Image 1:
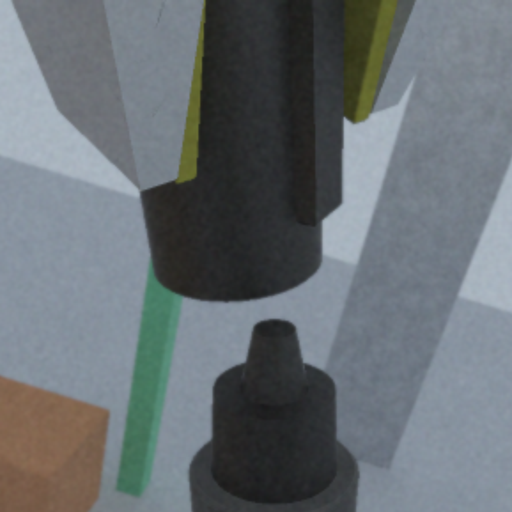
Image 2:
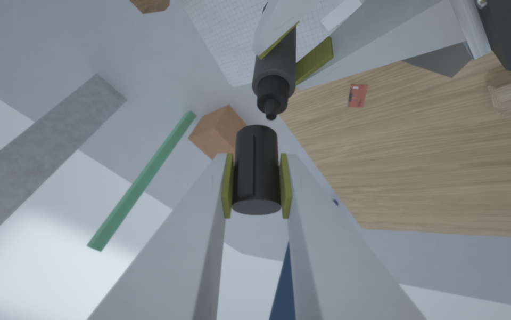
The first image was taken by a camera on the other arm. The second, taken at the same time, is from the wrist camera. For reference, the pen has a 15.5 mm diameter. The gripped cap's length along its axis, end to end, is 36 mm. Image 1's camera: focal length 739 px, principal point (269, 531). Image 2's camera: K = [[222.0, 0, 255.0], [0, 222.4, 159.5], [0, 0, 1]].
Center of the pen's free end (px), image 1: (274, 328)
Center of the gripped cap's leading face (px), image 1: (238, 263)
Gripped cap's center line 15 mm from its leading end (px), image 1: (225, 127)
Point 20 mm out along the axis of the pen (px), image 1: (275, 117)
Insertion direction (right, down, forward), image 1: [0.00, 0.76, 0.65]
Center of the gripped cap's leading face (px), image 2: (256, 137)
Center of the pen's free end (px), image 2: (271, 117)
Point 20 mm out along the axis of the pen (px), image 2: (267, 156)
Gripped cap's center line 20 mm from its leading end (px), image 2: (256, 173)
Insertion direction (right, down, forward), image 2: [0.10, -0.87, 0.49]
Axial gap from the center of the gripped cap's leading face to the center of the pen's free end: 1.4 mm
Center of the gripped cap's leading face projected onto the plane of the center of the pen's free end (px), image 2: (256, 135)
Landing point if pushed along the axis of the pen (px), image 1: (238, 274)
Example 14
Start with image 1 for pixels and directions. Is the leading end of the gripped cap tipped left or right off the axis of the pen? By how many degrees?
4° right
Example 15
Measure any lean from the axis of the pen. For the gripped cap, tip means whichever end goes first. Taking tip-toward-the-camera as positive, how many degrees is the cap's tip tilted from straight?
-4 degrees
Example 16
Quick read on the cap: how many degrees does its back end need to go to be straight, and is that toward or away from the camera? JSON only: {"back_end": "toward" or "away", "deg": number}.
{"back_end": "away", "deg": 4}
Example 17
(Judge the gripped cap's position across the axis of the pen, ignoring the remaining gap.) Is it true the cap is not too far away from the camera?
No
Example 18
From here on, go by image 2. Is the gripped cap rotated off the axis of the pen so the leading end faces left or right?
Left
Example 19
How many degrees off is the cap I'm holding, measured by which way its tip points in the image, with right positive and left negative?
-5°
